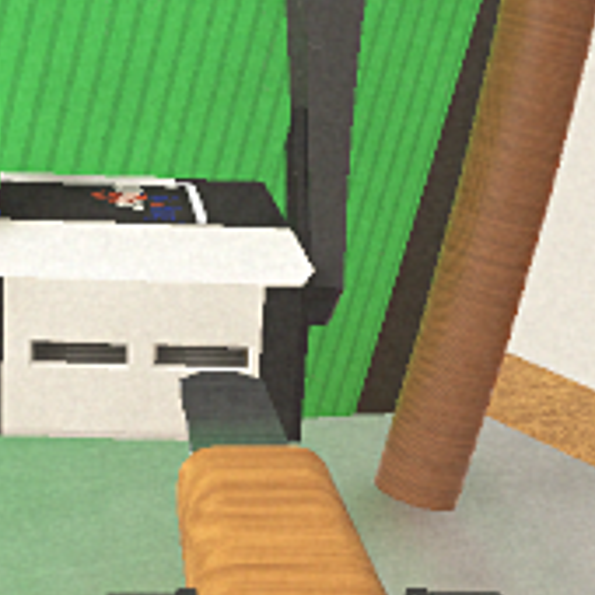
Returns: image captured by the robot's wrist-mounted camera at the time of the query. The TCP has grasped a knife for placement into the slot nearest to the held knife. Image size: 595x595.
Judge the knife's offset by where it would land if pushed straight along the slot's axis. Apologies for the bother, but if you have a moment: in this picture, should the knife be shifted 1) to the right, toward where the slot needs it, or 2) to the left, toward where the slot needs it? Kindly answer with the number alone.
2
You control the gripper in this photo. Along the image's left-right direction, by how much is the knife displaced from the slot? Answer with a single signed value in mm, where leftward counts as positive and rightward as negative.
-2 mm
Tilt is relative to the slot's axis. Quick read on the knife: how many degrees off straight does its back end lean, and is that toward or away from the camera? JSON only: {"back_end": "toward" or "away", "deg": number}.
{"back_end": "toward", "deg": 6}
